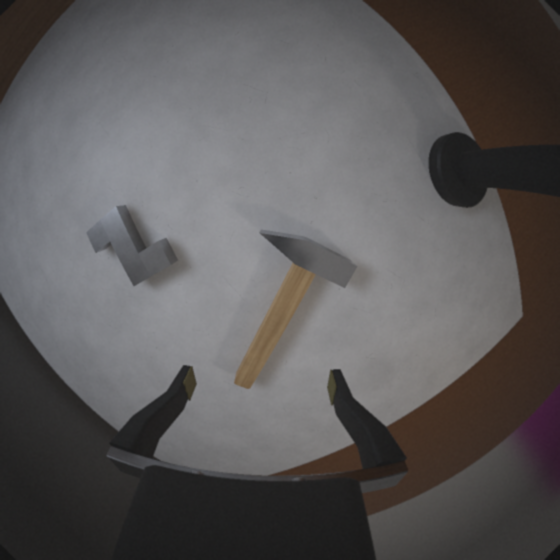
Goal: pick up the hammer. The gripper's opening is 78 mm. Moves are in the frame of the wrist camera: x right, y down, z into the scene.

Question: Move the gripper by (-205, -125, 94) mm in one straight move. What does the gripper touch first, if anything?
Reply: The Z-shaped steel piece
